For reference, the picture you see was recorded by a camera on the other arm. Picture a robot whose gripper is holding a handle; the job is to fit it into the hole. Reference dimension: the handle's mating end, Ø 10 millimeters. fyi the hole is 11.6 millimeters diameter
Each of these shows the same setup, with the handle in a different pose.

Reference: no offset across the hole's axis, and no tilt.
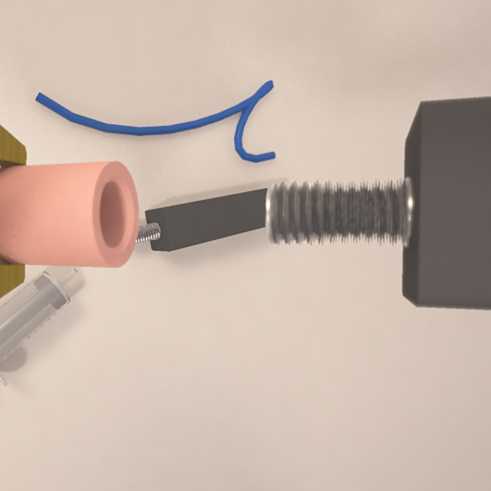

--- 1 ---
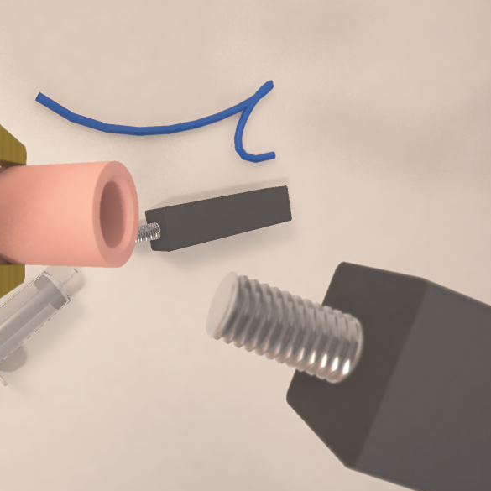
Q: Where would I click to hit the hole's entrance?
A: (117, 214)

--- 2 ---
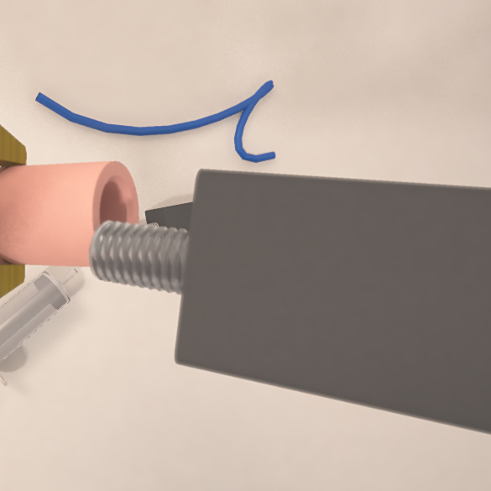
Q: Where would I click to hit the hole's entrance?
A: (117, 214)

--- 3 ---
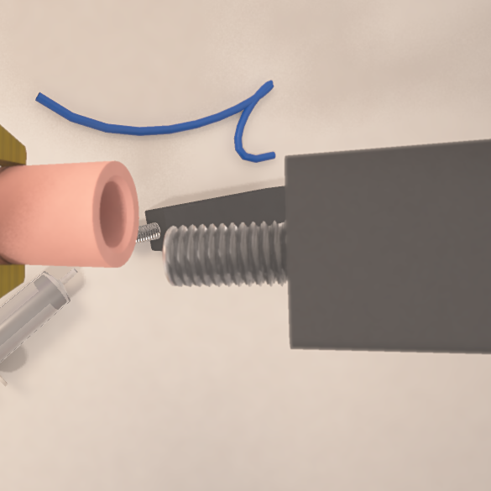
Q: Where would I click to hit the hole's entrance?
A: (117, 214)

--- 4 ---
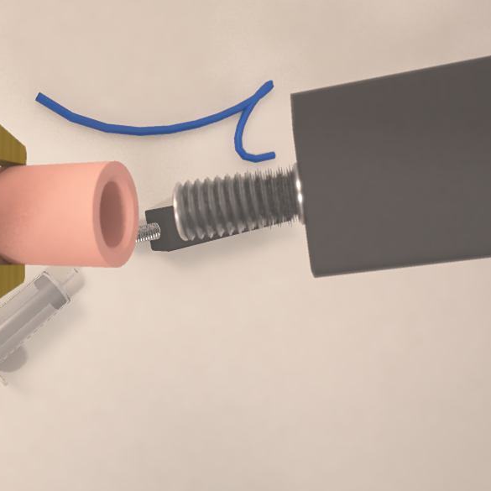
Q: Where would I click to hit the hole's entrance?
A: (117, 214)
